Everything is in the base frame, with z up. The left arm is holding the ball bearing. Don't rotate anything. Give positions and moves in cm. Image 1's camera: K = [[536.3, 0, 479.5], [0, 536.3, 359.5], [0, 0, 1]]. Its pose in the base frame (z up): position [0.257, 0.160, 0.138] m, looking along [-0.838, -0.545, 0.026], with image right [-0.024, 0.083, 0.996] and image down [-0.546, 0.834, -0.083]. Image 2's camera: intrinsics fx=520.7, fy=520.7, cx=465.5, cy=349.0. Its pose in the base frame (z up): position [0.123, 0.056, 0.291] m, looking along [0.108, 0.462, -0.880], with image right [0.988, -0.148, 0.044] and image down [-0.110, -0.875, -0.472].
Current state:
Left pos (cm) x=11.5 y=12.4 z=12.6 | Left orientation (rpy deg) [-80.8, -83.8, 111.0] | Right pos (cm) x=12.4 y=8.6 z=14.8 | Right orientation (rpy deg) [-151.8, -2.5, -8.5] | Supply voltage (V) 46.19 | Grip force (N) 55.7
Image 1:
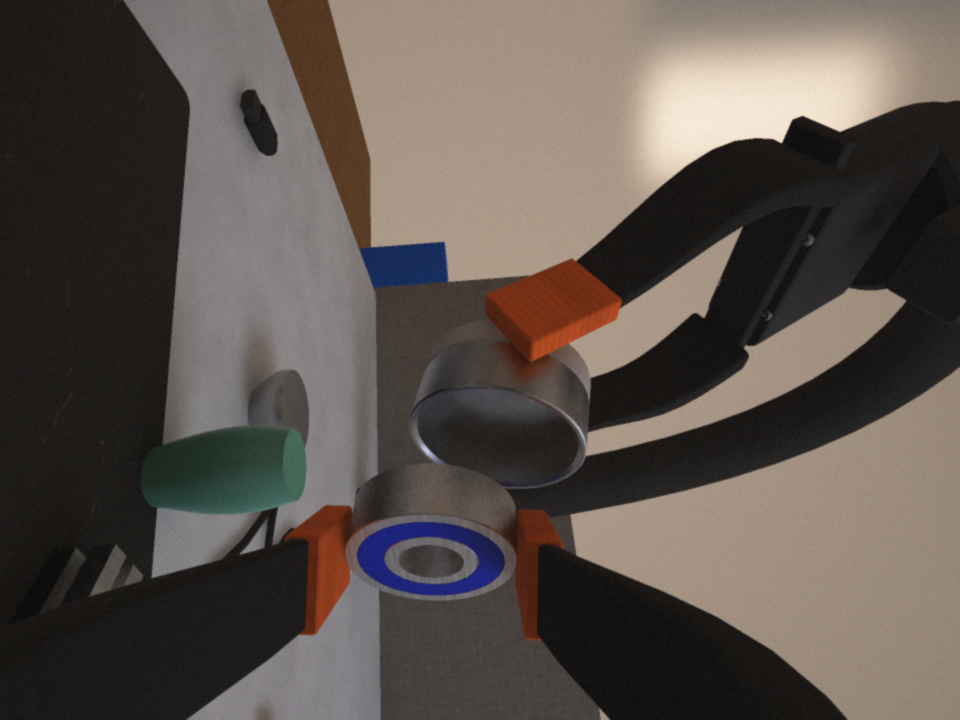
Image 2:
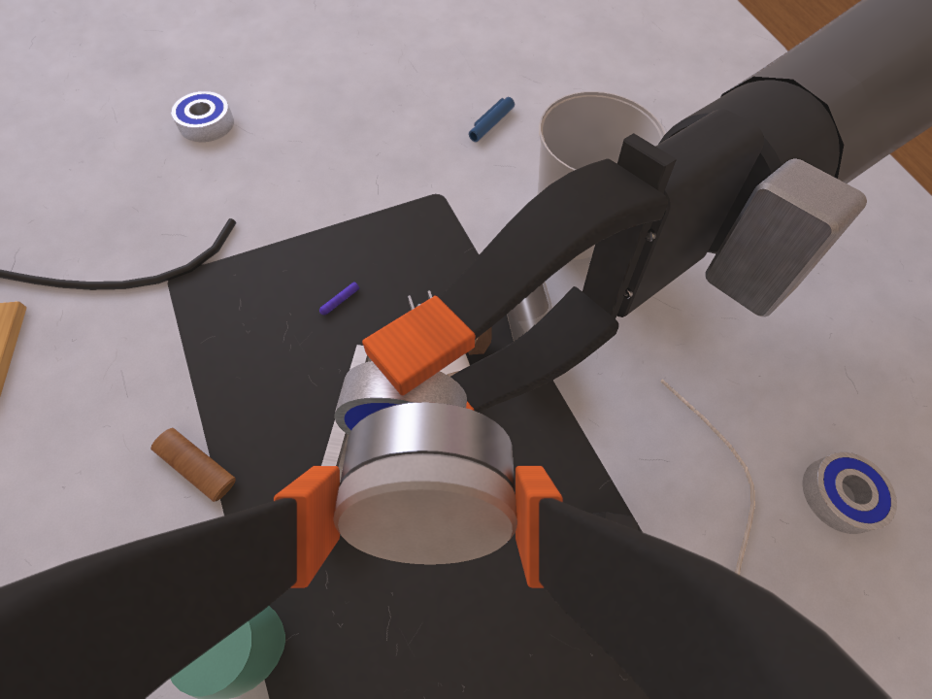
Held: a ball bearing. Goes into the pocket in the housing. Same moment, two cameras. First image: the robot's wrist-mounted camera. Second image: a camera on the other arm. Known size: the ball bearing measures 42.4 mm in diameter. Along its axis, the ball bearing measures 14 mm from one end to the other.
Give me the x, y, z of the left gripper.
x=11.5 y=12.4 z=12.6
